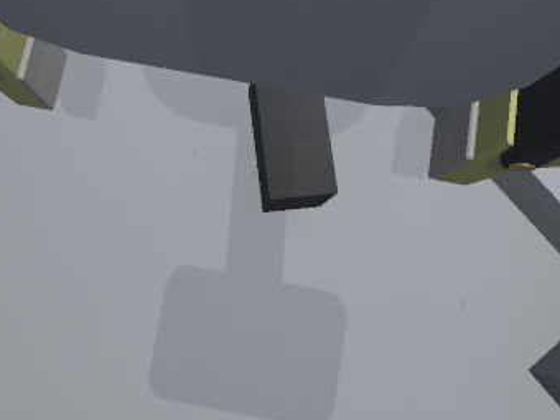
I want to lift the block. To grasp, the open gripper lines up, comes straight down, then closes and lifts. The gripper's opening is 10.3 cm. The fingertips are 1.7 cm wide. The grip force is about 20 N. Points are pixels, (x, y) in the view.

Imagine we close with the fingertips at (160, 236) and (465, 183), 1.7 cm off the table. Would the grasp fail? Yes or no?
No
